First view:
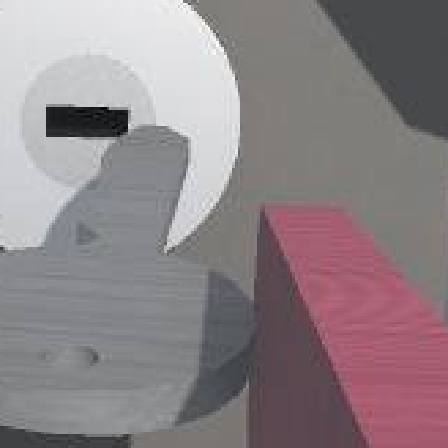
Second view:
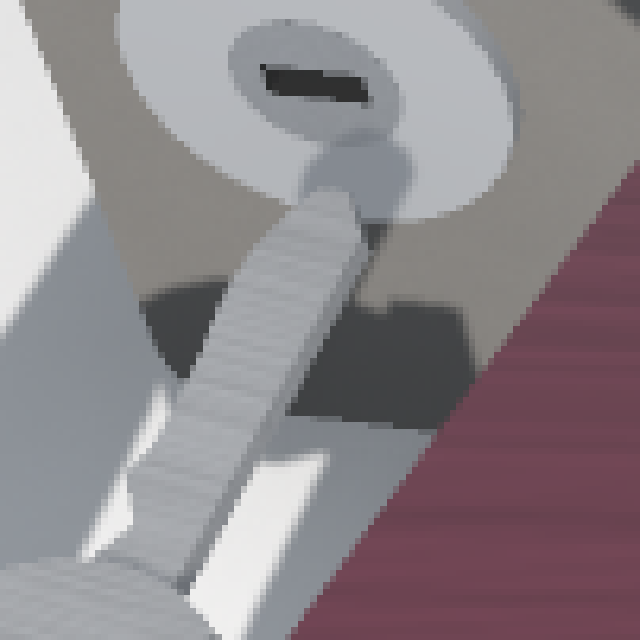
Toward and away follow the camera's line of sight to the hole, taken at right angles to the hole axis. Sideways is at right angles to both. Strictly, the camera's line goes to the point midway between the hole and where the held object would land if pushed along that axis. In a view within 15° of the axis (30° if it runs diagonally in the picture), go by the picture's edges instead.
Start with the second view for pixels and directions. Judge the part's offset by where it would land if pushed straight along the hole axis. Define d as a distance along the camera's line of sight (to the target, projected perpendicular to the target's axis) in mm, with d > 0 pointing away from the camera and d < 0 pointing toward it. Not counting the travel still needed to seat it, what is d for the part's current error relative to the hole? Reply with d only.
-3.5
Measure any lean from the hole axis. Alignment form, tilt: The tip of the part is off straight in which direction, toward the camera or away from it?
The tip is off straight by 13° toward the camera.
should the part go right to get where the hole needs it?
no
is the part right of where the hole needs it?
yes
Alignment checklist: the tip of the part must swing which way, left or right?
left
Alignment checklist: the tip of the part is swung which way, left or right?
right
